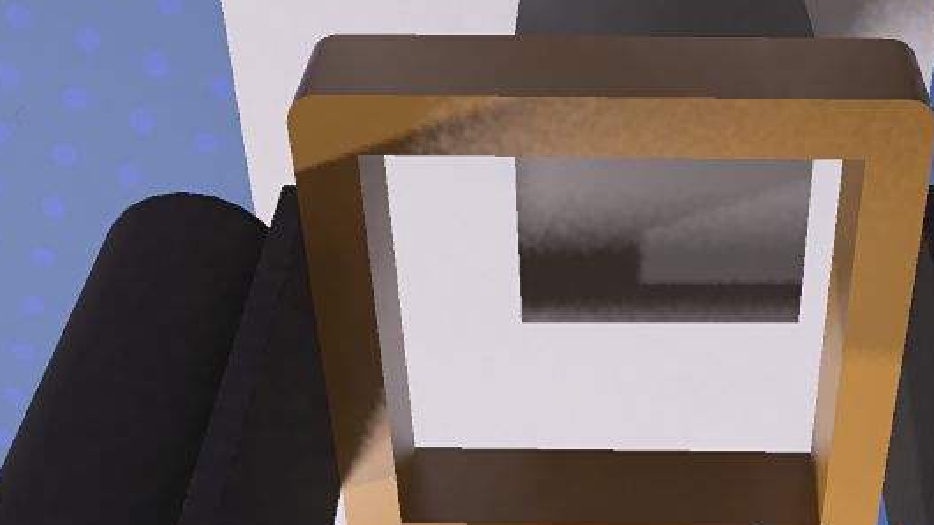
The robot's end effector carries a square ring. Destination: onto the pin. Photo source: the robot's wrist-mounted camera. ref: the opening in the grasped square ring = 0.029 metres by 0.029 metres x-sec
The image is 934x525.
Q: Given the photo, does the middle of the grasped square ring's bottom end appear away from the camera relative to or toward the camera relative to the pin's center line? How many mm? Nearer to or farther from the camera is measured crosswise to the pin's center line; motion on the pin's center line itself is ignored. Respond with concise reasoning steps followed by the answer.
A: Leading end at (612, 286), pin at (663, 200)
Gap along the axis ≈ 12.2 mm
Pushed straight on, it lands at (612, 198)
Its miss has a component of 3.9 px toward the camera
Scale that way ≈ 11.9 px/mm
Offset = 3.9 / 11.9 = 0.3 mm
Final answer: toward, 0.3 mm
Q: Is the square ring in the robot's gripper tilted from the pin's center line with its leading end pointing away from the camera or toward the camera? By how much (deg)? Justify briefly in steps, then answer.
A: If it were straight, the square ring would be seen about 32° from end-on
It's seen about 35° from end-on
Its back end leans 35 - 32 = 3° away from the camera, so its leading end points toward the camera
Final answer: toward, 3°
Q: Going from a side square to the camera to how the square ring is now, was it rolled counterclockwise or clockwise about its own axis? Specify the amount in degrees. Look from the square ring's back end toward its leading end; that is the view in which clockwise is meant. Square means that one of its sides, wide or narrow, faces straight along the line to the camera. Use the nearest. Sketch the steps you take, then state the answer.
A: Across its leading end, its midline runs from (342, 283) to (884, 289)
Square to the camera, that would run from (341, 279) to (884, 294)
So it's rolled about 1° counterclockwise
Final answer: counterclockwise, 1°
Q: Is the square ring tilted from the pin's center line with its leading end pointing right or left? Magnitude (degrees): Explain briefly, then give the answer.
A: Leading end at (612, 286)
10 mm back along its center line: (610, 378)
If it were straight, that would be at (613, 372)
The difference has a component of 3.2 px left
At about 16.14 px/mm, that's 3.2 / 16.14 = 0.2 mm
Its back end leans asin(0.2 / 10) = 1° that way, so its leading end points right
Final answer: right, 1°
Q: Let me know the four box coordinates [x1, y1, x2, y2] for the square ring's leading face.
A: [308, 31, 920, 490]
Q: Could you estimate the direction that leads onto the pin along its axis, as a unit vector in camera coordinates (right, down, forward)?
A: [0.00, -0.58, 0.81]
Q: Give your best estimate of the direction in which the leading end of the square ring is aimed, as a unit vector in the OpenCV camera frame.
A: [0.02, -0.62, 0.79]
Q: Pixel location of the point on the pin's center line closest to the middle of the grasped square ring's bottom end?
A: (668, 288)
